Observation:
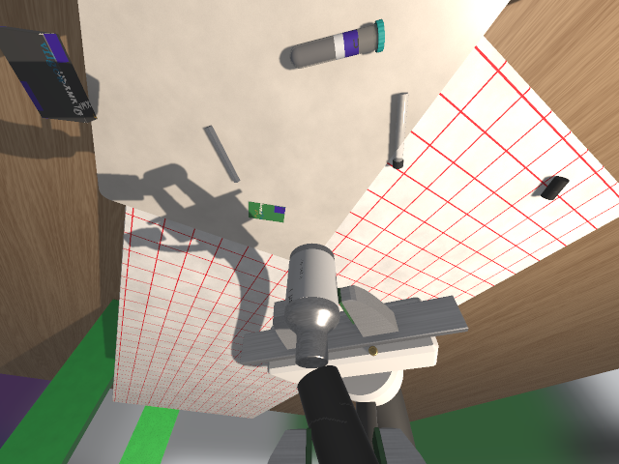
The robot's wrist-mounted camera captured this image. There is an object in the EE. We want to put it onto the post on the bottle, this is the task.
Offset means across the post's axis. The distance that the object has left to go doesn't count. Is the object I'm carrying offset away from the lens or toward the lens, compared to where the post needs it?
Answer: It's offset away from the lens.

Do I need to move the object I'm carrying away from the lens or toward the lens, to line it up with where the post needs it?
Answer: I need to move it toward the lens.

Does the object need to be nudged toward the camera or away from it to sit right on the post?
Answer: Toward it

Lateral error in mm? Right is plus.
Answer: 2.1 mm

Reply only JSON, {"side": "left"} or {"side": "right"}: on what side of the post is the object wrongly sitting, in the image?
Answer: {"side": "right"}

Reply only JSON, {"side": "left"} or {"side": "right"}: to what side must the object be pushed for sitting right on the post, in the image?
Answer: {"side": "left"}

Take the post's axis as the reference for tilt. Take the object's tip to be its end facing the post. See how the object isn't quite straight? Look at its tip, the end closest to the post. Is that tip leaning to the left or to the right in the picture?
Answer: Left

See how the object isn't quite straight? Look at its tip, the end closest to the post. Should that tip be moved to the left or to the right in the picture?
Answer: Right

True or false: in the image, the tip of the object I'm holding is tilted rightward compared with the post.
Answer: False

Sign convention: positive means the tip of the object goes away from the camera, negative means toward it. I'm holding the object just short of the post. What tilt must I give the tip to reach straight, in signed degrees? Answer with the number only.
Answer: -5

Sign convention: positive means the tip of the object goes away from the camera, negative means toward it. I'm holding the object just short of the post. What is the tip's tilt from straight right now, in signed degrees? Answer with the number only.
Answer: 5

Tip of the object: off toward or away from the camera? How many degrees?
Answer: Away, 5°
